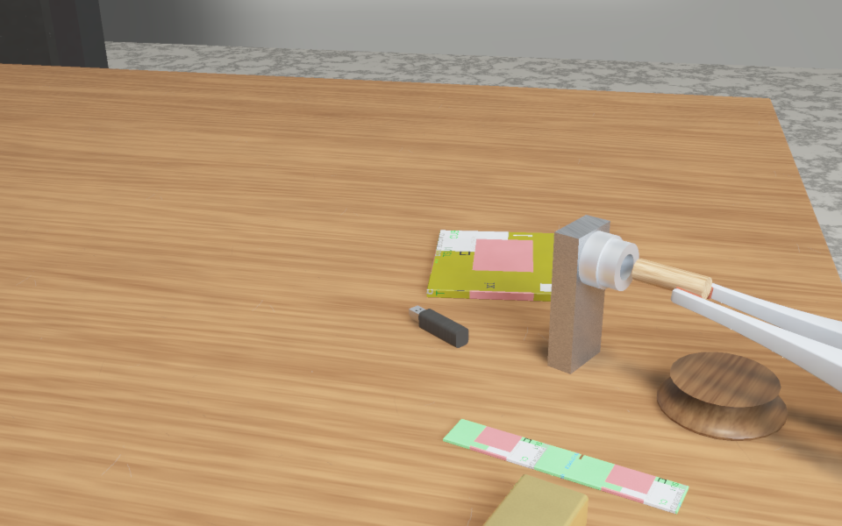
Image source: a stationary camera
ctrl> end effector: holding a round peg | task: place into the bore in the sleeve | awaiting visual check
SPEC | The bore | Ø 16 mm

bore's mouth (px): [626, 267]
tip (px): [637, 269]
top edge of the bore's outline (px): [630, 254]
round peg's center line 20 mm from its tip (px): [669, 278]
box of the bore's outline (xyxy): [620, 254, 633, 280]
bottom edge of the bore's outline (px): [622, 280]
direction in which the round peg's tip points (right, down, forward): [-0.77, -0.25, 0.59]
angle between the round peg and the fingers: 7 deg
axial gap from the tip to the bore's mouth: 6 mm
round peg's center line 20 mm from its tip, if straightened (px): [669, 278]
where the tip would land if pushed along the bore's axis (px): [627, 266]
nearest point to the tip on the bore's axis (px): [636, 270]
